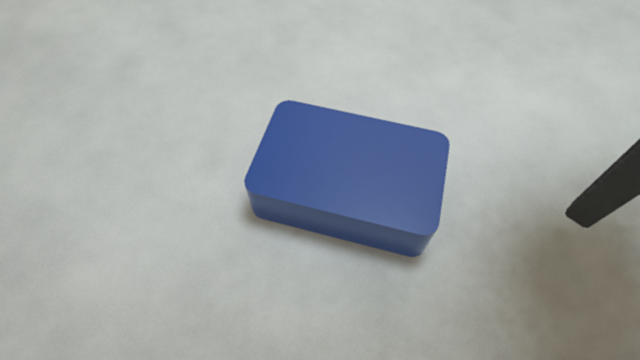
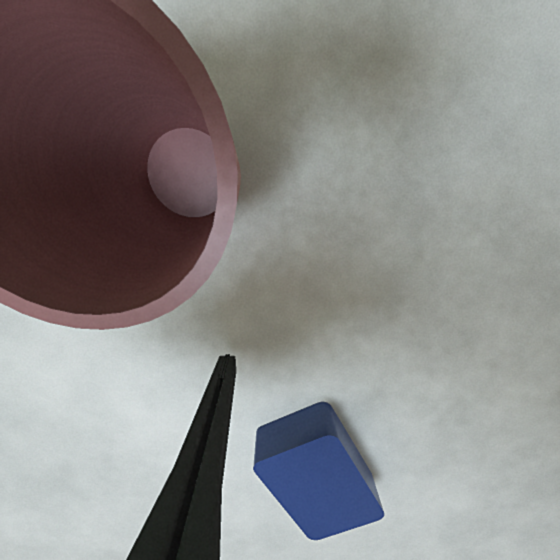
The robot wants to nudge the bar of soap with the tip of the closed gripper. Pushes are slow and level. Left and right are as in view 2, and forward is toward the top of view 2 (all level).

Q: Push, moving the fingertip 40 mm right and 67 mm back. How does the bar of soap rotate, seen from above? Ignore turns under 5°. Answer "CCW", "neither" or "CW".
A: neither

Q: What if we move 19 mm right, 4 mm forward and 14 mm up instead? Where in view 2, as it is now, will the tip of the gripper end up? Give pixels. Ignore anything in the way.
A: [264, 374]
